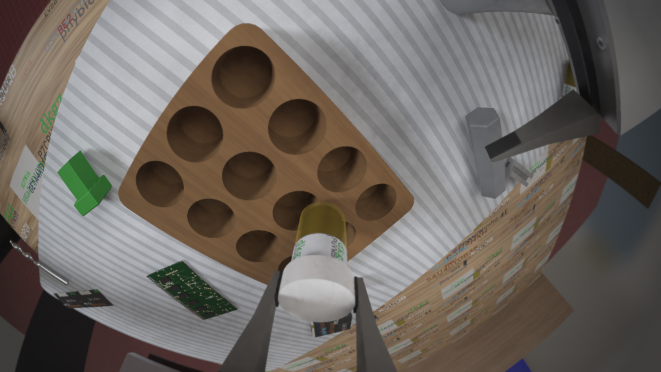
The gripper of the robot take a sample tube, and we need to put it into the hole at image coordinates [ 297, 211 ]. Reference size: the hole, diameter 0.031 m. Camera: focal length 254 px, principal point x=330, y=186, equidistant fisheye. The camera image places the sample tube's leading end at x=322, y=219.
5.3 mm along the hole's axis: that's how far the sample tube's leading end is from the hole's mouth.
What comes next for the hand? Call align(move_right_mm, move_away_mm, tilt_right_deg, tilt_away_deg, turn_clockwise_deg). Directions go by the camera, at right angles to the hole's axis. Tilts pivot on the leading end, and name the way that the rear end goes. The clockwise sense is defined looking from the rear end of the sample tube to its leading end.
align(-13.7, -8.3, 16, 7, 0)
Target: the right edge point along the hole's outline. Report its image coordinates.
x=320, y=204
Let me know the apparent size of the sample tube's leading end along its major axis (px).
40
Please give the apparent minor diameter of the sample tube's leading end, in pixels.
32
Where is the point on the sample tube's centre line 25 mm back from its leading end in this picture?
x=320, y=246
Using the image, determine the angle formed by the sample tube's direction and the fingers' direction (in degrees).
0
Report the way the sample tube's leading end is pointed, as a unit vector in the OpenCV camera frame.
[0.02, -0.48, 0.88]
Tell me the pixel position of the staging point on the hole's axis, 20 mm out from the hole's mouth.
x=303, y=233
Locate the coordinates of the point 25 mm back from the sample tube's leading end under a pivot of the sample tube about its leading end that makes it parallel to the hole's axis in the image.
x=333, y=247
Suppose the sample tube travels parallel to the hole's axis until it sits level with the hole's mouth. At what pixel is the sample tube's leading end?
x=320, y=214
